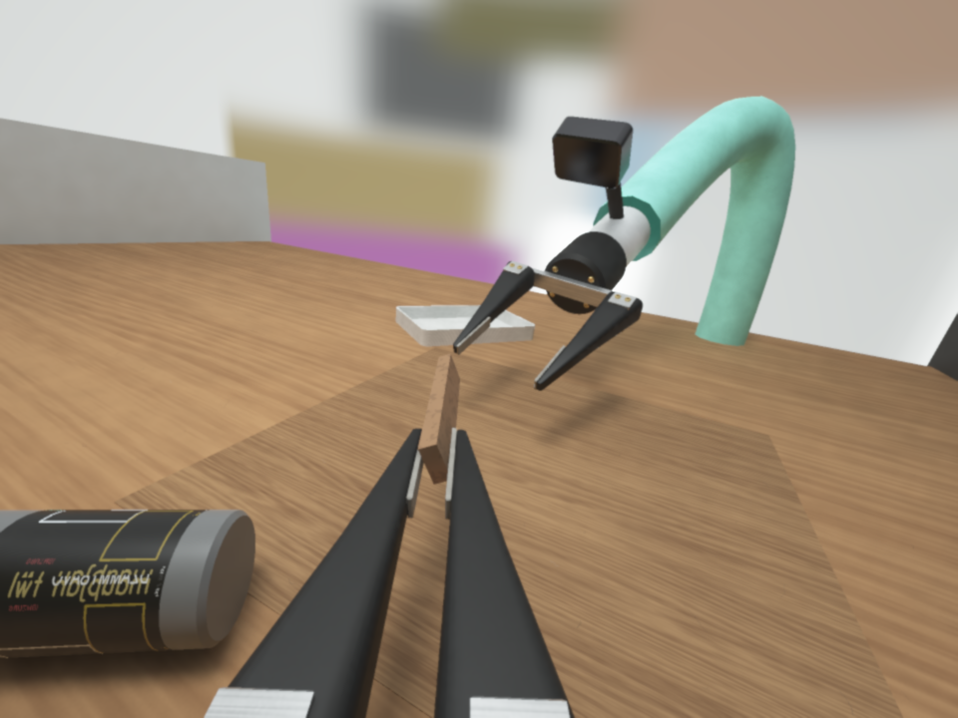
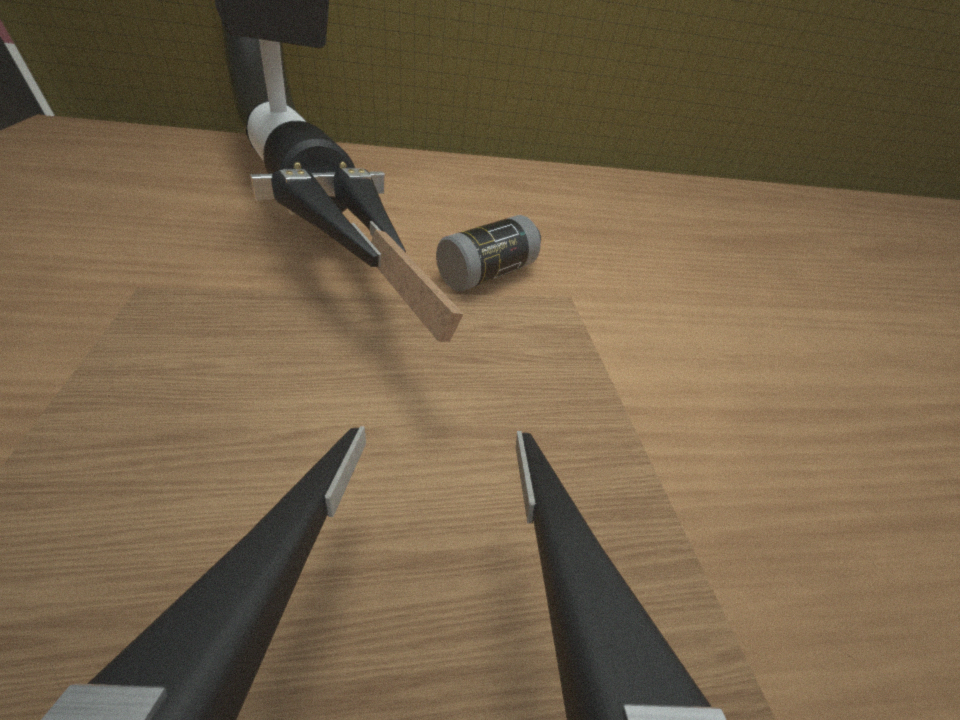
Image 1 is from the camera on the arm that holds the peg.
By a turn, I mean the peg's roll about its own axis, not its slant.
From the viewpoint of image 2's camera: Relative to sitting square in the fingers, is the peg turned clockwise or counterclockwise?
clockwise

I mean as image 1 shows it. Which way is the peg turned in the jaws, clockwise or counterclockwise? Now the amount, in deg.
20 deg counterclockwise

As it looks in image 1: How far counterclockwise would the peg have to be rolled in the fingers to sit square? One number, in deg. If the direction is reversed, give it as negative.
-20

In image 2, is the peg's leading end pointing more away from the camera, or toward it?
toward
